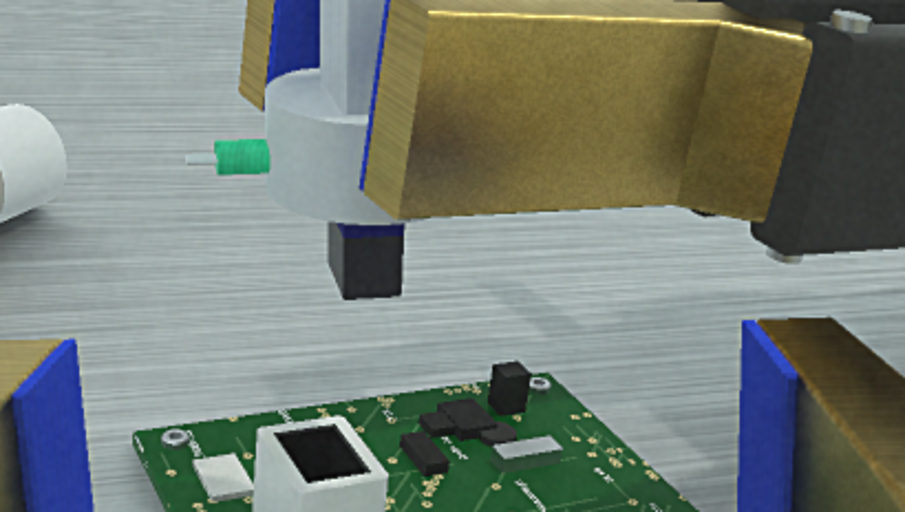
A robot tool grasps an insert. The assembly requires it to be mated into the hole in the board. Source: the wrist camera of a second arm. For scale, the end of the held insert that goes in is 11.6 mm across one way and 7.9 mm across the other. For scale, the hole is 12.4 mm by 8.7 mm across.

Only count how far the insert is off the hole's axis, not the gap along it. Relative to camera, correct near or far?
Near
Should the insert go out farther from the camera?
No
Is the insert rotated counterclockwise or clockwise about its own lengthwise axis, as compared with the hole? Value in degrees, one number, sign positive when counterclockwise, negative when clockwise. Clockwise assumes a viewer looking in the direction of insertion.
-12
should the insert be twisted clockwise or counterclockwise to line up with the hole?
counterclockwise
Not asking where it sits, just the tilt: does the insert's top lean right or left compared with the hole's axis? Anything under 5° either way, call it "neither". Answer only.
neither
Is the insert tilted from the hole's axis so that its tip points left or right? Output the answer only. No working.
Right
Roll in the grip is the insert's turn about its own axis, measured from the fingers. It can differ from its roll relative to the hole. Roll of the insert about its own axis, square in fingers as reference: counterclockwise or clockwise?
Clockwise
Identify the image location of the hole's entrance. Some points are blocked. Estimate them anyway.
[321, 452]
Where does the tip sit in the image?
[363, 281]
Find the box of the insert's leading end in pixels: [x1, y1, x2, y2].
[329, 263, 399, 300]
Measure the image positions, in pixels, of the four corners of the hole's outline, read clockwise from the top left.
[276, 434], [333, 425], [368, 471], [308, 481]
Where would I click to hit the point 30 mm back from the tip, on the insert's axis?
[369, 64]
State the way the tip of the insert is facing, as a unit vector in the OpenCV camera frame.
[-0.04, 0.91, 0.40]
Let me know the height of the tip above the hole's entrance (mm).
24.4 mm
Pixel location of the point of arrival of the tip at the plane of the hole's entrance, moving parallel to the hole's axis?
[348, 436]
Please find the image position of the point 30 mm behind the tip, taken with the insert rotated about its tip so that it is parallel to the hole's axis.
[384, 65]
